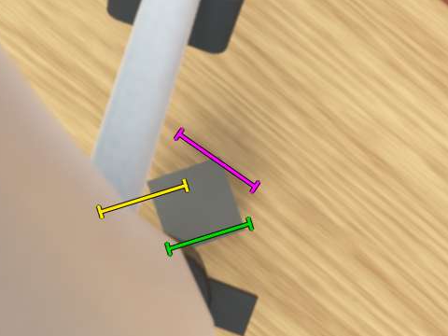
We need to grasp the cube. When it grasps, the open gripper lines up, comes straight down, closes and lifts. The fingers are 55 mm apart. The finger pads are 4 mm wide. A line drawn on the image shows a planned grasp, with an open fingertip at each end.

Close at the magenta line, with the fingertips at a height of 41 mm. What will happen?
It slips out as the fingers close.
